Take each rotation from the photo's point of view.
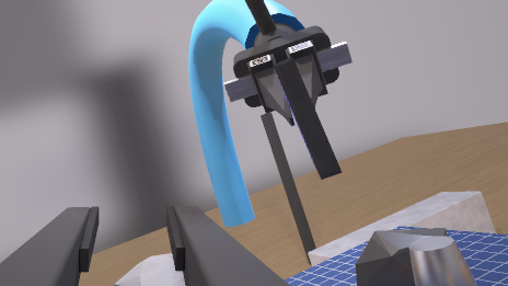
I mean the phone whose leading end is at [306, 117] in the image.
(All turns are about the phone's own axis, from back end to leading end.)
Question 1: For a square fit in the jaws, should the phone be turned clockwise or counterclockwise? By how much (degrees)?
clockwise, 4 degrees
